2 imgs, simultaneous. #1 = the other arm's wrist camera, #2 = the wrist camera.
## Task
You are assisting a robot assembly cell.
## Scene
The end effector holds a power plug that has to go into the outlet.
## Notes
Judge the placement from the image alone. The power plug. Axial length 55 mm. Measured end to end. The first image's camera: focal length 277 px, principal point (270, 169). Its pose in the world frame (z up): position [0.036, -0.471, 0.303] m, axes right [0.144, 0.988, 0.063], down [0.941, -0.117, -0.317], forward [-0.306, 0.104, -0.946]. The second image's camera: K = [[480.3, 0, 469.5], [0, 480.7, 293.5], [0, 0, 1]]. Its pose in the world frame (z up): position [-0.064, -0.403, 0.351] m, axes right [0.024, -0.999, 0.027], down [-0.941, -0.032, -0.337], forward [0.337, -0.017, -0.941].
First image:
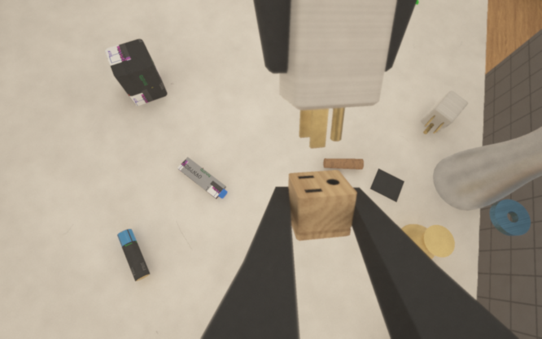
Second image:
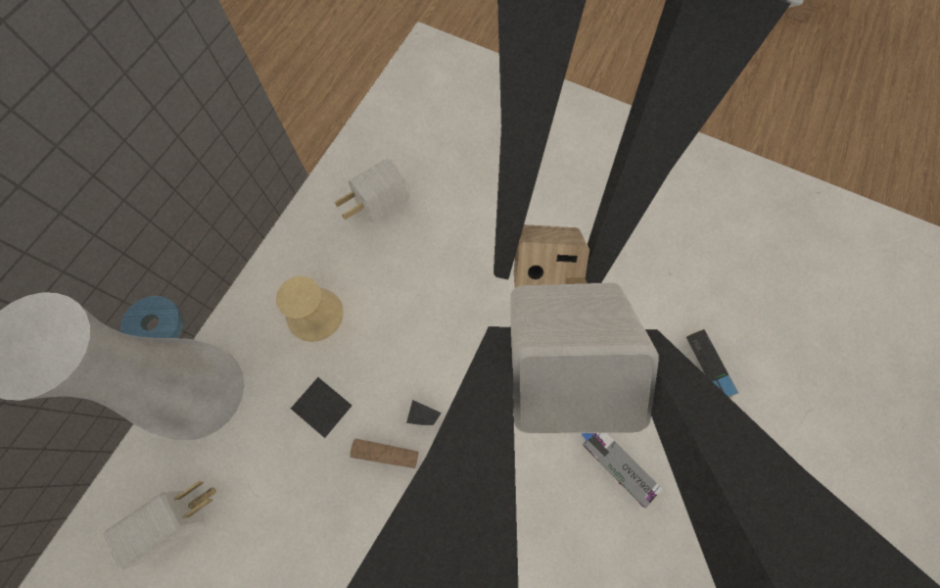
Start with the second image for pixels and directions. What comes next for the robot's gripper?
Roll the power plug 6° clockwise, as seen from its tail end. Move the power plug 0.6 mm left. Then guide it straight in.
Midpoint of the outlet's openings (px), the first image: (320, 182)
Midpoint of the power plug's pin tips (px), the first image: (322, 141)
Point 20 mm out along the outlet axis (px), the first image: (324, 141)
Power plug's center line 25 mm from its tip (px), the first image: (328, 79)
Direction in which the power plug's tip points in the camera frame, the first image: [0.00, 0.90, 0.44]
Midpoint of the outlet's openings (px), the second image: (551, 273)
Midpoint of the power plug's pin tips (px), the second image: (558, 296)
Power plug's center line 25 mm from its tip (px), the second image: (568, 333)
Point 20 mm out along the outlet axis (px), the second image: (556, 296)
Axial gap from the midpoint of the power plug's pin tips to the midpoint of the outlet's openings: 20.2 mm
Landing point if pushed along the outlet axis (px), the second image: (552, 273)
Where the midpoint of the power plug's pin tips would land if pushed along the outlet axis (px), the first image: (319, 182)
